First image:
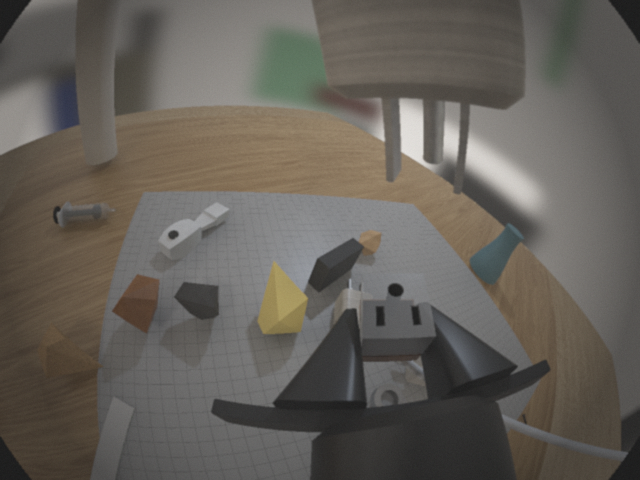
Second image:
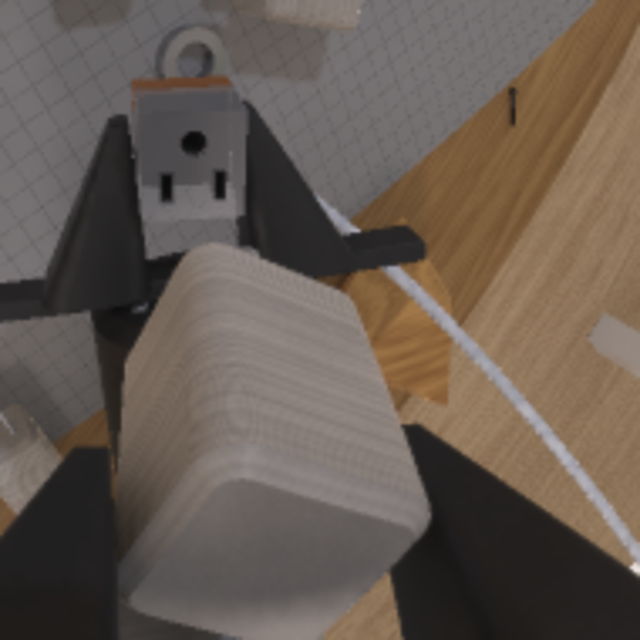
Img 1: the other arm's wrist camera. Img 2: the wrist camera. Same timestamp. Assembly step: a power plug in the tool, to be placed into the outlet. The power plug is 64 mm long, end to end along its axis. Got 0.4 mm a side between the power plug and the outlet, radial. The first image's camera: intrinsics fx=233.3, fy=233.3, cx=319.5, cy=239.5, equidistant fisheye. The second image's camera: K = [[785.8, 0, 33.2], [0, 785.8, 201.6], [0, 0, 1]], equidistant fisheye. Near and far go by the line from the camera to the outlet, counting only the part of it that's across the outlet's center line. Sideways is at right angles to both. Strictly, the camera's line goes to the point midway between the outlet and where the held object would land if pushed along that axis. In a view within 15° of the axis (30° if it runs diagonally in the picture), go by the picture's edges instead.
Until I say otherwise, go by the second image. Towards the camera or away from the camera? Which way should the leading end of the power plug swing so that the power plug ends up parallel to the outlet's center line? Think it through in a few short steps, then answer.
Leading end at (230, 284)
50 mm back along its center line: (260, 487)
If it were straight, that would be at (290, 494)
The difference has a component of 15.0 px towards the camera
At about 5.07 px/mm, that's 15.0 / 5.07 = 3.0 mm
Its rear end leans asin(3.0 / 50) = 3° that way, so its leading end points away from the camera
Answer: Towards
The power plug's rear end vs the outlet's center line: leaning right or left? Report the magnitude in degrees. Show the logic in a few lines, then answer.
Leading end at (230, 284)
50 mm back along its center line: (260, 487)
If it were straight, that would be at (290, 494)
The difference has a component of 27.2 px left
At about 7.99 px/mm, that's 27.2 / 7.99 = 3.4 mm
Its rear end leans asin(3.4 / 50) = 4° that way, so its leading end points right
Answer: Left, 4 degrees
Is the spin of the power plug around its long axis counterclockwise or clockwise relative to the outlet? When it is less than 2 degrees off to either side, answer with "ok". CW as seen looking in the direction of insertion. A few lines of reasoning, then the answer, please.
Across its leading end, its midline runs from (194, 270) to (265, 297)
Matched to the outlet, that would run from (190, 284) to (269, 283)
So it's rolled about 25° clockwise
Answer: Clockwise
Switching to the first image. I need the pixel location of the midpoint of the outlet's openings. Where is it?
(397, 303)
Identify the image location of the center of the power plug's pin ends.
(429, 171)
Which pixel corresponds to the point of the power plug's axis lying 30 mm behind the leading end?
(424, 22)
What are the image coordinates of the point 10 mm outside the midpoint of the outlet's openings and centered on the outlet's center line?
(402, 286)
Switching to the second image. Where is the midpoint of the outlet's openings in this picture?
(193, 166)
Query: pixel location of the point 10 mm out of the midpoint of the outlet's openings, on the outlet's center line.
(199, 185)
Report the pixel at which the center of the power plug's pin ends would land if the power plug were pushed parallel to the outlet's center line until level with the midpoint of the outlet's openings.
(193, 168)
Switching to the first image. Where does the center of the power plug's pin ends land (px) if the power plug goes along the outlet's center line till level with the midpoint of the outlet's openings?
(396, 303)
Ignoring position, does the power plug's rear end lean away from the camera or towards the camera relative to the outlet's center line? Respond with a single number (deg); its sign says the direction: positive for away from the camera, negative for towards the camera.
0
